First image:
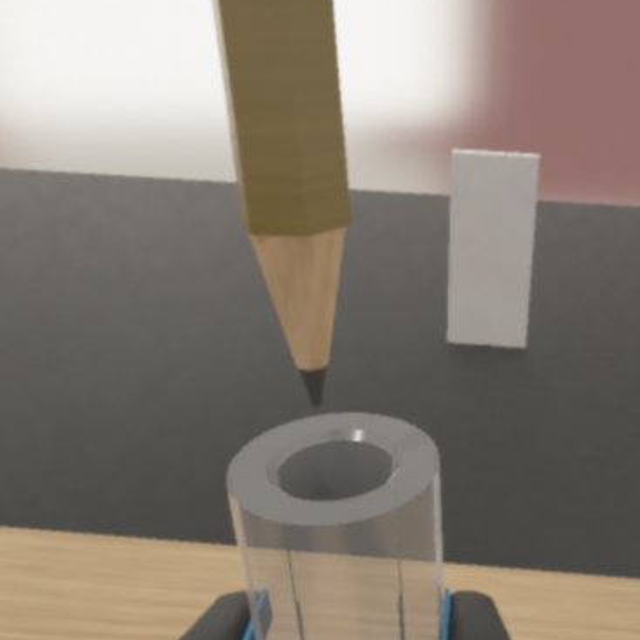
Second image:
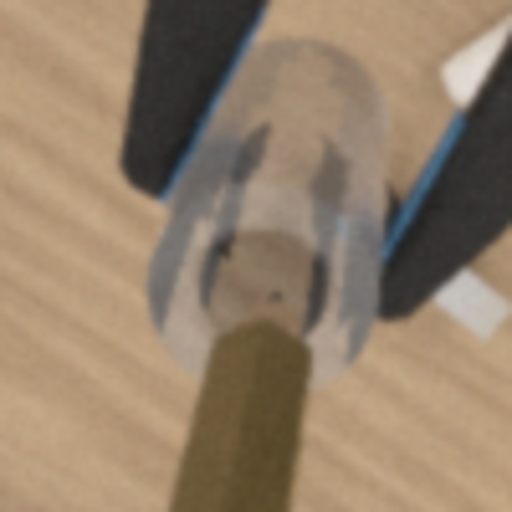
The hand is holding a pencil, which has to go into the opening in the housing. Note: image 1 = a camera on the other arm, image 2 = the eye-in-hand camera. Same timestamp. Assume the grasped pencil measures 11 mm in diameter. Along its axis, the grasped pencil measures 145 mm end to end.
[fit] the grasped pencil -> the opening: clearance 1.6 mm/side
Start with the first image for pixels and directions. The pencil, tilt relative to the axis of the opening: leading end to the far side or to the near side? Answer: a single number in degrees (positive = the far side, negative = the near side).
0
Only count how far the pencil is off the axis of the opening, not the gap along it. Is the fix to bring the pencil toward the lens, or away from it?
Away from the lens, 4.1 mm.
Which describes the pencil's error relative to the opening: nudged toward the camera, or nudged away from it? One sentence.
It's nudged toward the camera.
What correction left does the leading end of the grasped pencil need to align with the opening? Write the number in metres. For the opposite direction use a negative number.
-0.0014
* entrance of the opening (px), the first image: x=335, y=462
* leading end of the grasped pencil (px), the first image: x=316, y=404
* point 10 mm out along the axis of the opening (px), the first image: x=327, y=387
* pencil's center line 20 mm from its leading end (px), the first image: x=296, y=221
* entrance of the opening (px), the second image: x=262, y=294
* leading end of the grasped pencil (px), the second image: x=276, y=296
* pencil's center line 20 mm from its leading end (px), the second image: x=261, y=370
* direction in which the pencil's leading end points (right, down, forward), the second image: [0.02, -0.46, 0.89]
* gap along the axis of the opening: 0.0101 m
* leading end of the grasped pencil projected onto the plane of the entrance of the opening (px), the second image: x=283, y=263
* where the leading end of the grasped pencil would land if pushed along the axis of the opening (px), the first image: x=325, y=482
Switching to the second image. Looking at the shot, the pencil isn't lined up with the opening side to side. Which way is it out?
Right
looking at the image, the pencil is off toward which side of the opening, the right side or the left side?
the right side
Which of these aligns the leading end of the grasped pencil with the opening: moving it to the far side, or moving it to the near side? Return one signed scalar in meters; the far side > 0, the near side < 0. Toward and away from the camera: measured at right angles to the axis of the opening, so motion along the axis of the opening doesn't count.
0.0040
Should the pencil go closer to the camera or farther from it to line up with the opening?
Farther
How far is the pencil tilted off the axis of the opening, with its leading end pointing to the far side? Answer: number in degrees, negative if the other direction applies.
0
